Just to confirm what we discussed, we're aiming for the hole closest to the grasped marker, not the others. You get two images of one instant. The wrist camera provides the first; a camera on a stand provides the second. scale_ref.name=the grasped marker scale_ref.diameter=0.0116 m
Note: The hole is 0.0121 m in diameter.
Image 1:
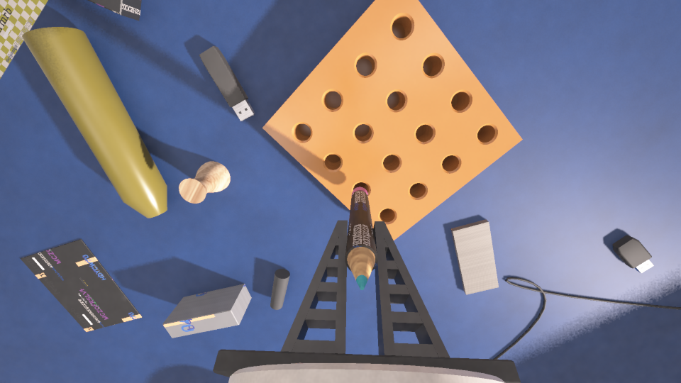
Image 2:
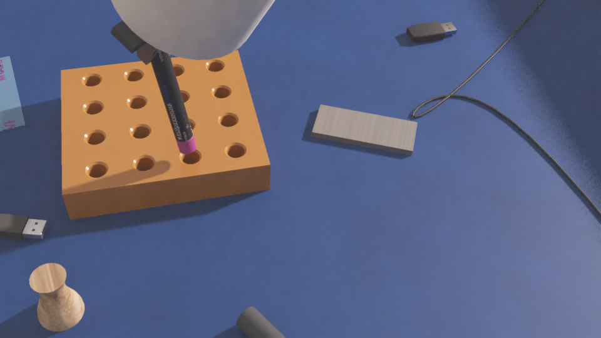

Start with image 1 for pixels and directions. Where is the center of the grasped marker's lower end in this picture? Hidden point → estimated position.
[359, 194]

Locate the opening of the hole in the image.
[361, 190]

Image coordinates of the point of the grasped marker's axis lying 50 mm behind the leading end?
[360, 215]

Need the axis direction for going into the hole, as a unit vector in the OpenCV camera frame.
[0.02, -0.36, 0.93]

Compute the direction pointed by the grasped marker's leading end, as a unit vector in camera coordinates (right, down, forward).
[0.07, -0.22, 0.97]

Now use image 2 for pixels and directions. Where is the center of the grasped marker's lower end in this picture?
[188, 149]

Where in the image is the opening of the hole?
[190, 156]

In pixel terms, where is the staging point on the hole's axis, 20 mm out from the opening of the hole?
[188, 135]

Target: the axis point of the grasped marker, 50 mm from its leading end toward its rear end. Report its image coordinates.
[169, 89]

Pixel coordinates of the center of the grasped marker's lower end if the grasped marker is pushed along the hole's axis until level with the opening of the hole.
[189, 157]

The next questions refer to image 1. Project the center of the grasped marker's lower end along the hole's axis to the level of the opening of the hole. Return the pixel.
[359, 190]

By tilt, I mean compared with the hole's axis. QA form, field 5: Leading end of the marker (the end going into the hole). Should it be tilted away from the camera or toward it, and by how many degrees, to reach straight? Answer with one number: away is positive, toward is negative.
-9°

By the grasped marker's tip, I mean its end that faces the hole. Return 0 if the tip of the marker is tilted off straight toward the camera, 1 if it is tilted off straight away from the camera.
1

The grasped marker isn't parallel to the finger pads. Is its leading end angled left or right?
right

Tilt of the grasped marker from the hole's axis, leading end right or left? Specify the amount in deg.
right, 1°
